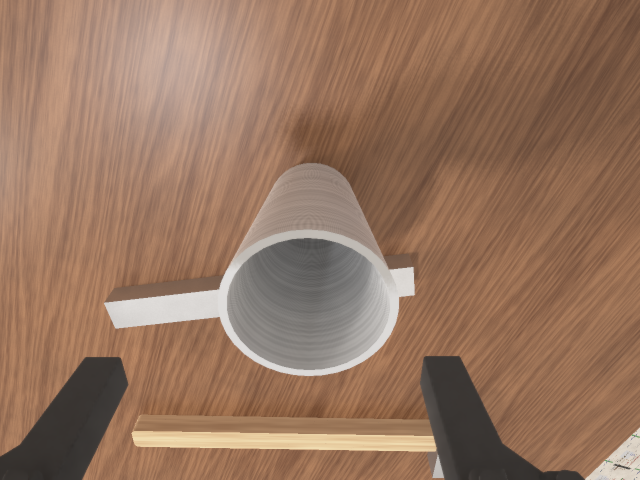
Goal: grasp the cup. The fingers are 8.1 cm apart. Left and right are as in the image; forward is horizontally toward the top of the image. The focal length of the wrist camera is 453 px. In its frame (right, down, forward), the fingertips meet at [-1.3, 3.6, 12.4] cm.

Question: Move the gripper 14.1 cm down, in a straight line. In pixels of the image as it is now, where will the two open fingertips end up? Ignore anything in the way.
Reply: [222, 182] and [370, 181]

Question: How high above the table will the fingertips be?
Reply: 1.8 cm

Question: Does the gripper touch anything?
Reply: Yes.
